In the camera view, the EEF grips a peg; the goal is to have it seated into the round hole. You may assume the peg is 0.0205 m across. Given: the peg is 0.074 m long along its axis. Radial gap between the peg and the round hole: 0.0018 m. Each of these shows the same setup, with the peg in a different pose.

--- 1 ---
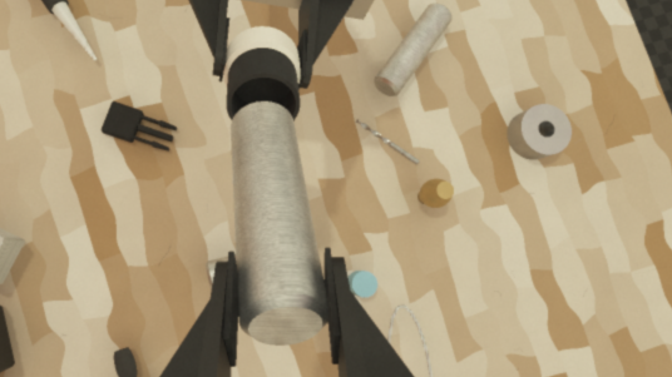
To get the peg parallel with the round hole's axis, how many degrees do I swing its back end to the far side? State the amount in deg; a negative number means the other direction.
0
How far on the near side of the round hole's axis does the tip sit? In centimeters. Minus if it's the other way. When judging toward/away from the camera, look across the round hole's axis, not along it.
0.87
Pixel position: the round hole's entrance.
(263, 105)

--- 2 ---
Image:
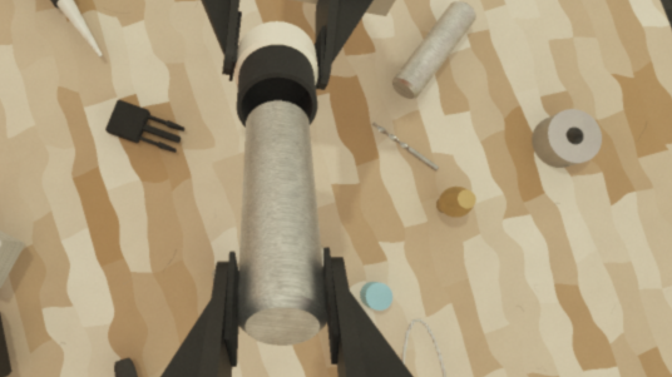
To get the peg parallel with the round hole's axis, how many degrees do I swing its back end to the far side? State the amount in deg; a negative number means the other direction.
0
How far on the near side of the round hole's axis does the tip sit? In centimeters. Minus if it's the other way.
0.00
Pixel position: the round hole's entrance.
(276, 108)

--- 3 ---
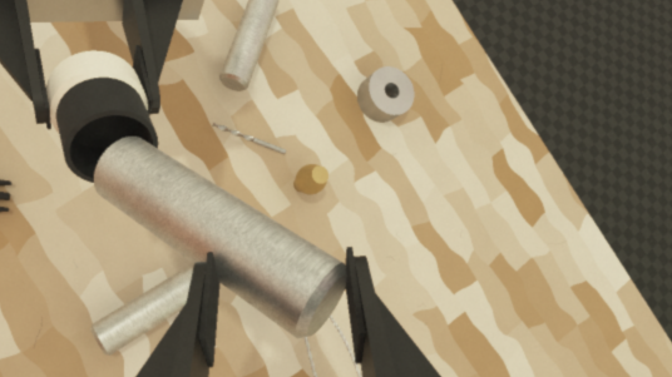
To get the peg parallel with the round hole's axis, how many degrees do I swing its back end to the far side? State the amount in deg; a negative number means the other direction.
-2
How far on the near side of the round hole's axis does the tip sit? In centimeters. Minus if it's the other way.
-0.29
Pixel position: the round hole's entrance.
(112, 149)

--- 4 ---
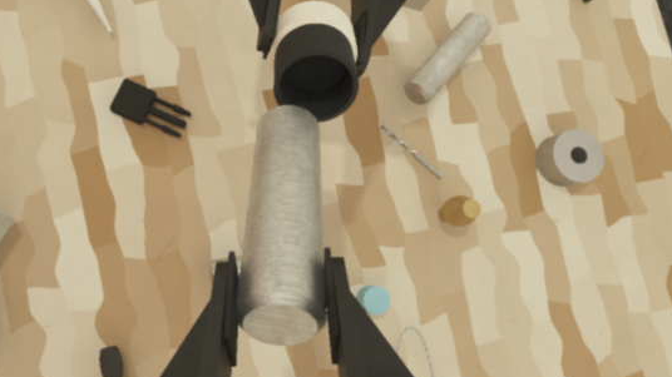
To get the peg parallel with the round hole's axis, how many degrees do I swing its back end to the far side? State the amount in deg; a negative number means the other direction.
1
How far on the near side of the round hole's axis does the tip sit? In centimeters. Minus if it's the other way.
-0.94
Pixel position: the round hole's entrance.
(315, 88)

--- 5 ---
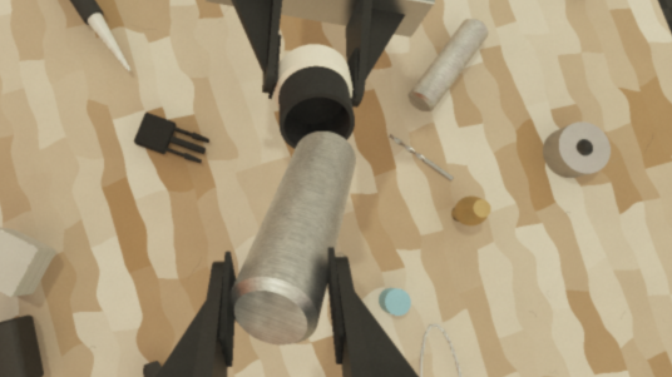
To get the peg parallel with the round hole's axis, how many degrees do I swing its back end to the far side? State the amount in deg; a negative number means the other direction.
13
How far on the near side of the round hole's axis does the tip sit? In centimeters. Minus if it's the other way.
0.11
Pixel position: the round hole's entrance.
(316, 124)

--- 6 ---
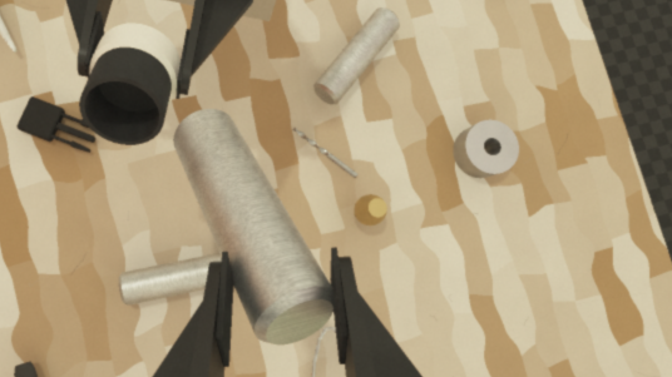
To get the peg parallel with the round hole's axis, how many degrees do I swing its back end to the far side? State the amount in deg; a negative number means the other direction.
8
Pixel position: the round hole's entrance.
(122, 112)
